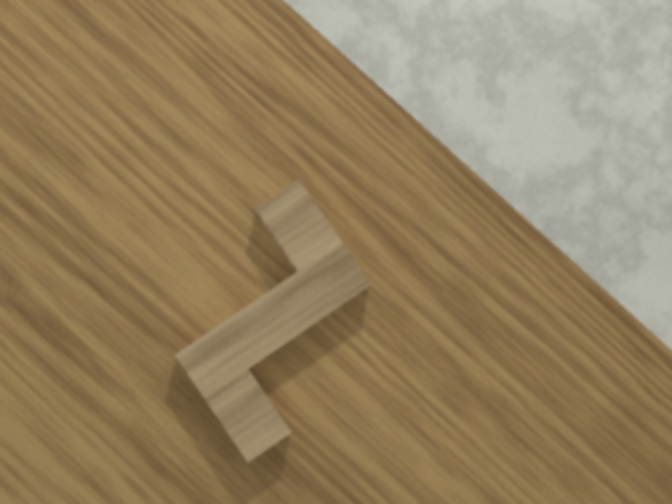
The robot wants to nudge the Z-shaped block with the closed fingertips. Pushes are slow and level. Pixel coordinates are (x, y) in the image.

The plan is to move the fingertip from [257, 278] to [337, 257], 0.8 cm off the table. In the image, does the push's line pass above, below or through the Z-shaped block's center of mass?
Above it

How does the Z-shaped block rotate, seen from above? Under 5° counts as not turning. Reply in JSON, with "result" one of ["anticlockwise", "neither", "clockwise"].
{"result": "clockwise"}
